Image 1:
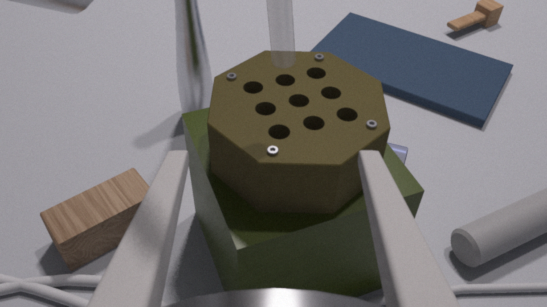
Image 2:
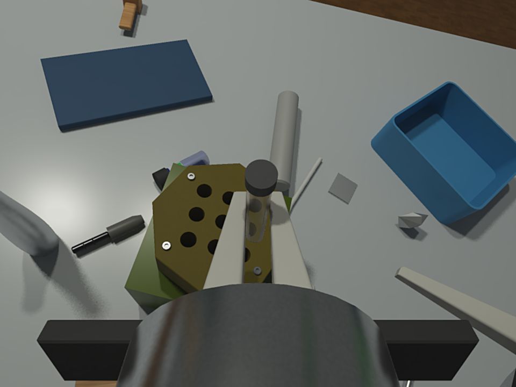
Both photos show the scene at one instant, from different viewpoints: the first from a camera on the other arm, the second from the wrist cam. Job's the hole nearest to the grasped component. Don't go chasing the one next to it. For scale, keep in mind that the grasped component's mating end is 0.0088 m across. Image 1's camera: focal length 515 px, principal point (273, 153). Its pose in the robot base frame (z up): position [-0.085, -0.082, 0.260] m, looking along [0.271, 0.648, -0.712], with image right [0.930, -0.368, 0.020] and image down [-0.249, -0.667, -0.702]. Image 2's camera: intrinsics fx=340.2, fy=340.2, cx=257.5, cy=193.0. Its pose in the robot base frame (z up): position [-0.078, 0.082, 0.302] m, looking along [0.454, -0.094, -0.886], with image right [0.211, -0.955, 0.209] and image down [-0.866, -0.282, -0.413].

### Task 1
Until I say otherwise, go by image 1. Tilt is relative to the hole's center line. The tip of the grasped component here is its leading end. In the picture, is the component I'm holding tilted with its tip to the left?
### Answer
No

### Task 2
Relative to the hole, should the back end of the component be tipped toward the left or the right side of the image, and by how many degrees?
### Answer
Toward the right side, 6 degrees

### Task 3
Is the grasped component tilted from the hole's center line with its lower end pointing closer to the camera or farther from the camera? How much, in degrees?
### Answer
closer, 8 deg

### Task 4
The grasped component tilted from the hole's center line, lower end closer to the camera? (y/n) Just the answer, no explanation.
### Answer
yes

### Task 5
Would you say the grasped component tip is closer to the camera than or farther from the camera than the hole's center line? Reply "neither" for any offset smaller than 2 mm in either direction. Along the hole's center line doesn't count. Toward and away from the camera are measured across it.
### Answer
neither
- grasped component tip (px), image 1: (284, 63)
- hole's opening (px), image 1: (279, 131)
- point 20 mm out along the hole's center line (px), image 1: (280, 94)
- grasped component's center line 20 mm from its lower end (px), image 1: (280, 11)
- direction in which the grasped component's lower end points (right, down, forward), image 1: [0.08, 0.79, 0.61]
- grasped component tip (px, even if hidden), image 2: (254, 234)
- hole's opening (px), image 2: (242, 254)
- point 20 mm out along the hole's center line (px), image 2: (249, 244)
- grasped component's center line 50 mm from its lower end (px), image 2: (259, 190)
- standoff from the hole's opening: 3.42 cm
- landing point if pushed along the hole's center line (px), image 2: (242, 252)
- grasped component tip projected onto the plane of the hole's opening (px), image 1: (281, 130)
